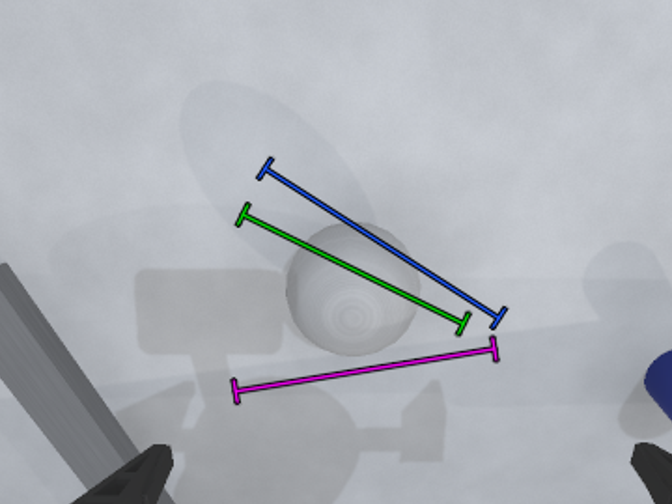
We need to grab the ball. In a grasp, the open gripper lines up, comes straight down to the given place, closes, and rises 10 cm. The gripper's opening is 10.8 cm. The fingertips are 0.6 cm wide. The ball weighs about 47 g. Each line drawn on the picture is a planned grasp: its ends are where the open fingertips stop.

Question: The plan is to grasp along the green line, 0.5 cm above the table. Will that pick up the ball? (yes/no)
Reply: yes
